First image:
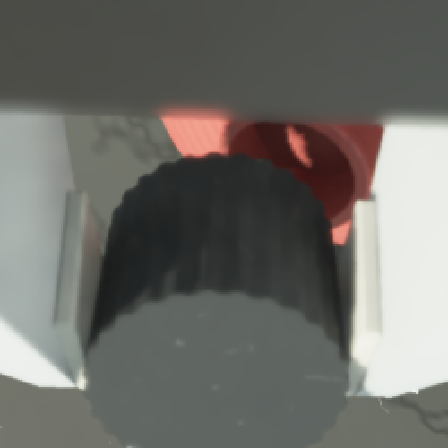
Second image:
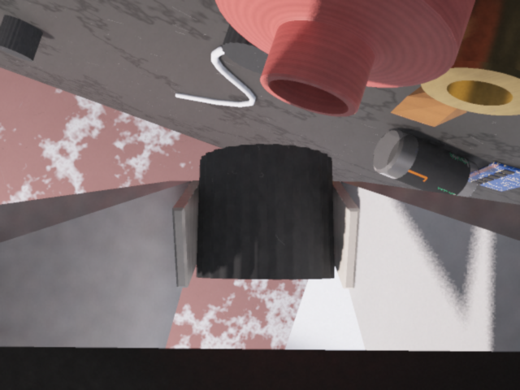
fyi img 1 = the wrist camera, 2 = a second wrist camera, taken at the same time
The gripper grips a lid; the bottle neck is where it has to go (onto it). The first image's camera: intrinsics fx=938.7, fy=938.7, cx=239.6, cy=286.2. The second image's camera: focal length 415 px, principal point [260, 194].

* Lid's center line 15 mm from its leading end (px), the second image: [265, 224]

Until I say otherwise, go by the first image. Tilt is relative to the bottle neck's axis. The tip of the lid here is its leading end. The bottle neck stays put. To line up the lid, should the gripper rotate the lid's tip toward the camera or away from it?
Rotate the tip 13.2° toward the camera.

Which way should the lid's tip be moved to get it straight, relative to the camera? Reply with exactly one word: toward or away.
toward
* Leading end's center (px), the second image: [265, 162]
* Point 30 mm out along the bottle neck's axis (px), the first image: [222, 318]
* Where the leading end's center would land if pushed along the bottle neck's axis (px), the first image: [261, 165]

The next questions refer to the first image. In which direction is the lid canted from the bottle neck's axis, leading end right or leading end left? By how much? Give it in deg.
15.4 degrees left

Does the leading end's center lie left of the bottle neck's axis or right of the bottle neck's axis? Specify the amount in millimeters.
4 mm left

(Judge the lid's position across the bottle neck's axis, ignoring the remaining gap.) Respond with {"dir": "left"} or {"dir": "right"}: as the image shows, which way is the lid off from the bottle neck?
{"dir": "left"}
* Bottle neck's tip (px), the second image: [307, 98]
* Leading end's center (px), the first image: [220, 246]
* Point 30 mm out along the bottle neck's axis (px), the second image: [268, 215]
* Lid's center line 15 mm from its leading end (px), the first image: [218, 320]
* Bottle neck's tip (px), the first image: [289, 173]
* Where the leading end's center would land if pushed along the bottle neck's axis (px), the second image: [289, 91]

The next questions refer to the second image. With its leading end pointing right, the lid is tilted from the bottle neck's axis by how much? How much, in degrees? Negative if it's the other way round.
-18.2

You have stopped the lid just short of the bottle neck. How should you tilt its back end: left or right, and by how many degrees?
Left, 18.2°

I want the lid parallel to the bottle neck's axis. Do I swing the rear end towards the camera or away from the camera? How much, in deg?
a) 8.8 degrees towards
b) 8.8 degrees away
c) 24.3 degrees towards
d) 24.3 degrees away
b

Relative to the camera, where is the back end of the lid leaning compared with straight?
Toward the camera
